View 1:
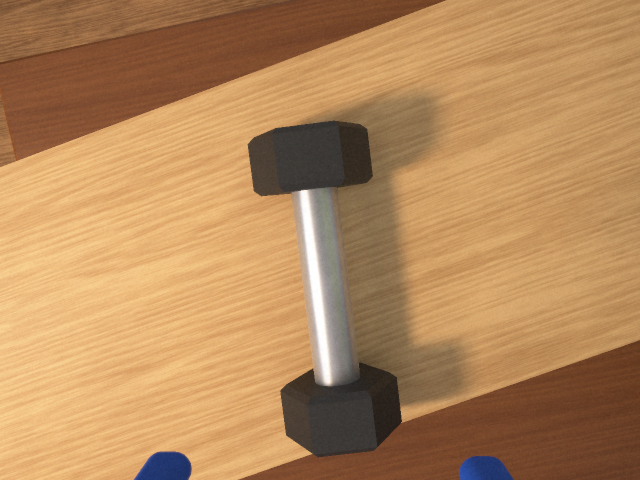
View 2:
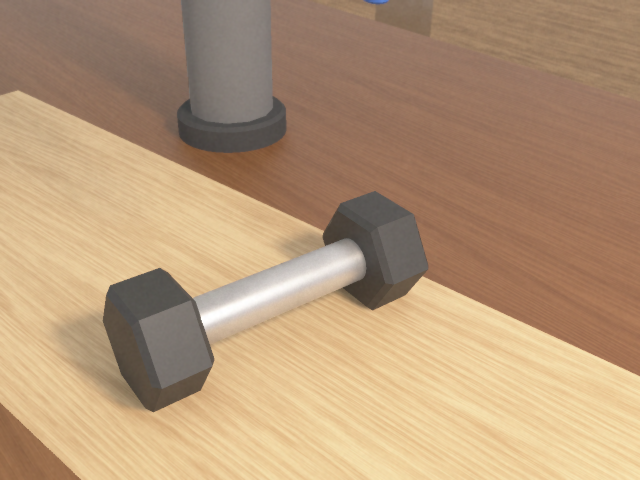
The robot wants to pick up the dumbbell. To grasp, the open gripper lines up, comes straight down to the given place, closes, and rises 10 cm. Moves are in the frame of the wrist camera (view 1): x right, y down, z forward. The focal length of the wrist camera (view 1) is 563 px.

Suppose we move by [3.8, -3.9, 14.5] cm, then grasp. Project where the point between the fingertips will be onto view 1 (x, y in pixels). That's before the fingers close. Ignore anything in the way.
[395, 279]

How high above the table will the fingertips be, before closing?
2.8 cm

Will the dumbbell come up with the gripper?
No

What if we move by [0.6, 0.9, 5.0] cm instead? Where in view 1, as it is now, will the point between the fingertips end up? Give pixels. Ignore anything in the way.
[341, 435]

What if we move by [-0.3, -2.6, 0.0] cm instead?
[313, 370]

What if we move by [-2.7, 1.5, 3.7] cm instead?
[242, 468]

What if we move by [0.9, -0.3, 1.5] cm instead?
[355, 437]
